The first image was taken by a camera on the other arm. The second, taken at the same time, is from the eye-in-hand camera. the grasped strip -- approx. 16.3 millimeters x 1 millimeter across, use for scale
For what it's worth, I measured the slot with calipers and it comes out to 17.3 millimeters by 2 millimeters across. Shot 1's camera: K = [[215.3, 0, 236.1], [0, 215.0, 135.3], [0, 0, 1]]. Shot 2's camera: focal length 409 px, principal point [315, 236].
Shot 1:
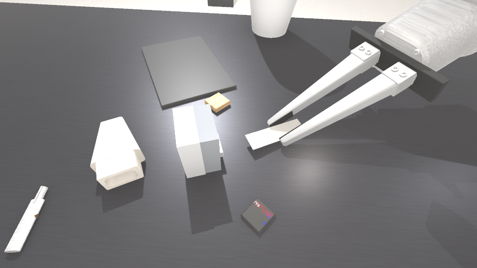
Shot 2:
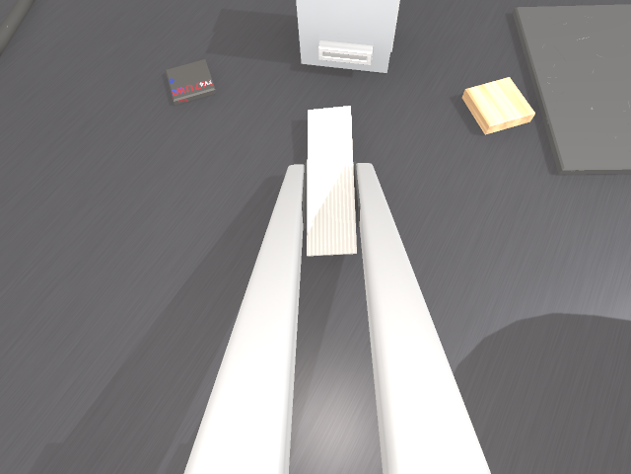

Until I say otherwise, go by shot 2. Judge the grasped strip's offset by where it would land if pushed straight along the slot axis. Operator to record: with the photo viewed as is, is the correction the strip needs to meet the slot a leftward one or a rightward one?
Rightward
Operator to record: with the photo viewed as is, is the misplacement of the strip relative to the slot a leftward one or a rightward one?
Leftward
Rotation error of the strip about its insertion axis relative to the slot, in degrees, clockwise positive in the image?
-6.0
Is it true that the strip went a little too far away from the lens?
Yes
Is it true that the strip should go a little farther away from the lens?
No
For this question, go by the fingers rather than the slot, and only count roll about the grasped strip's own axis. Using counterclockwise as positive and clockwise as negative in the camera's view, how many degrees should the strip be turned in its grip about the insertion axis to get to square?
-6.0°
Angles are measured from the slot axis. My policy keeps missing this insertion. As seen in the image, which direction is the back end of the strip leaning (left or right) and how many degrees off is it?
Right, 11.3 degrees
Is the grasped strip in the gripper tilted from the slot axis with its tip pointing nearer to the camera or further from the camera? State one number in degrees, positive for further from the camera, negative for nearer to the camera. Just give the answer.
-1.8
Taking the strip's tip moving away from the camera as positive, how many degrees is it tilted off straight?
-1.8°
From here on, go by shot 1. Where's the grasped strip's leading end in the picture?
[248, 142]
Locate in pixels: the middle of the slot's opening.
[220, 144]
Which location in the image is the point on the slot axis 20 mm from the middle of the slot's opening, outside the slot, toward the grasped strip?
[243, 140]
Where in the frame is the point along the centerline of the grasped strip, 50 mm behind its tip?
[295, 127]
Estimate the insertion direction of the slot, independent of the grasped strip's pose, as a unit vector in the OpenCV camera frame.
[-0.97, 0.19, -0.17]
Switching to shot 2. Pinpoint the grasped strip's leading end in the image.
[329, 108]
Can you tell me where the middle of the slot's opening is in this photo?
[344, 56]
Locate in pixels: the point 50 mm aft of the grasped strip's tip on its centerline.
[331, 231]
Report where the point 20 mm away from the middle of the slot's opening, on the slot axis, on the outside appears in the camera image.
[335, 94]
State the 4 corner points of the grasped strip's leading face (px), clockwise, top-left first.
[307, 109], [350, 105], [350, 107], [308, 111]
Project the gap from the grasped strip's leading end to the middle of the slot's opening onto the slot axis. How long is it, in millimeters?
24.6 mm
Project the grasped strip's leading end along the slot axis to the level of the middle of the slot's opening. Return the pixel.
[339, 61]
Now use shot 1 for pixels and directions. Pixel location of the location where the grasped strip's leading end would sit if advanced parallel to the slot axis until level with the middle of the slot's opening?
[221, 148]
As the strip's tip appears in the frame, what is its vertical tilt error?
Tip tilted down
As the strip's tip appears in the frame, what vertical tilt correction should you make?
Tip tilted up
